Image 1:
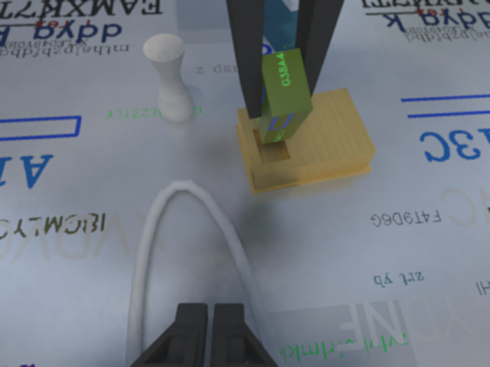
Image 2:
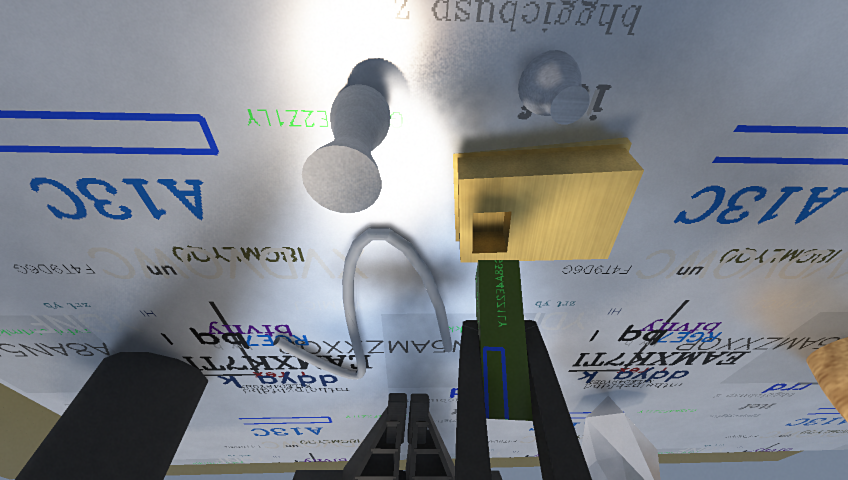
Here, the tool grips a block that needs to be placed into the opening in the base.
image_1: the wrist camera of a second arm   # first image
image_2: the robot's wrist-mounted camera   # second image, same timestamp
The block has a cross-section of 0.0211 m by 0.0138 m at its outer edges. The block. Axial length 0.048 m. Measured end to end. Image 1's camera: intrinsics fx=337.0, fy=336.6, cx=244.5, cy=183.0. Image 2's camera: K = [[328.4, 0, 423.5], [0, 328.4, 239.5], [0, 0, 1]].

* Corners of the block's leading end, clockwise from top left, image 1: x=252, y=101, x=280, y=95, x=290, y=138, x=261, y=144

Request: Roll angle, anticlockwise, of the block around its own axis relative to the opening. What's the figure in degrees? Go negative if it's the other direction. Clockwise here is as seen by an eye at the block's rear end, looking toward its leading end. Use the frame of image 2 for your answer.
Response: -0.8

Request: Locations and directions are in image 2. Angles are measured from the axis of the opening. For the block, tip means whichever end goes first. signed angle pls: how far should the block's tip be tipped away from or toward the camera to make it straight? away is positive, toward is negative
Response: +23.2°

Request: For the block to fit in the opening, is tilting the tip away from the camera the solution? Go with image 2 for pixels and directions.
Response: Yes
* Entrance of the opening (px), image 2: x=490, y=233
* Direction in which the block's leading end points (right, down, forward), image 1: [-0.02, 0.07, 1.00]
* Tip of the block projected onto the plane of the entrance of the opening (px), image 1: x=270, y=143
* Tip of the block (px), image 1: x=271, y=119
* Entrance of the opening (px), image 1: x=271, y=143
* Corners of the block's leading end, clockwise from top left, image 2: x=478, y=259, x=519, y=259, x=510, y=278, x=475, y=278
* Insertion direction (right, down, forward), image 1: [0.04, 0.46, 0.89]
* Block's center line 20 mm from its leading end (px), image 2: x=498, y=324
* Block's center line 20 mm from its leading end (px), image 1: x=276, y=107
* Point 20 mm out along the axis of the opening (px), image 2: x=496, y=269
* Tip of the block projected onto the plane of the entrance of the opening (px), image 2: x=489, y=233

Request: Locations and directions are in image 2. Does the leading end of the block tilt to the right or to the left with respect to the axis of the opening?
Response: Right

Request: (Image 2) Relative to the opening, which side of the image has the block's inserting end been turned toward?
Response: Right

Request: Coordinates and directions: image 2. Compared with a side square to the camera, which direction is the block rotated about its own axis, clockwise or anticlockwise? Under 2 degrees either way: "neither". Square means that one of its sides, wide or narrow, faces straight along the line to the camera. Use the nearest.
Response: Clockwise
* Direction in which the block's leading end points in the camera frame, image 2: [0.04, -0.91, 0.40]
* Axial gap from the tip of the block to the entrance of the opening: 20.2 mm
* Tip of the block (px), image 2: x=495, y=269
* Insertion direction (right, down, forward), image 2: [0.05, -0.67, 0.74]
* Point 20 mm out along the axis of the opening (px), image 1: x=272, y=119
